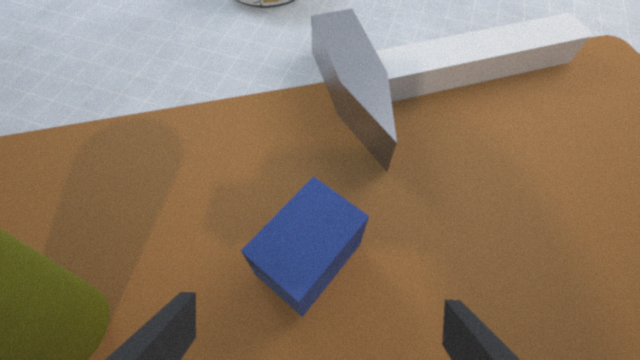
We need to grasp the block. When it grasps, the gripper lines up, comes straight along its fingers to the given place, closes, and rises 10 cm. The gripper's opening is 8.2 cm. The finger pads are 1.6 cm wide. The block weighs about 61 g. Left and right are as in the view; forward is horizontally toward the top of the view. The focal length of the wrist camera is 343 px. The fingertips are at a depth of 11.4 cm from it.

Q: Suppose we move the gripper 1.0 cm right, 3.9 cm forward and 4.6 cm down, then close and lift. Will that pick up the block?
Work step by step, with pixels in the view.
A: Open fingertips: (258, 248) and (420, 252)
Their height above the table: 1.9 cm
Way in: a finger hits the block at (247, 256).
Answer: No
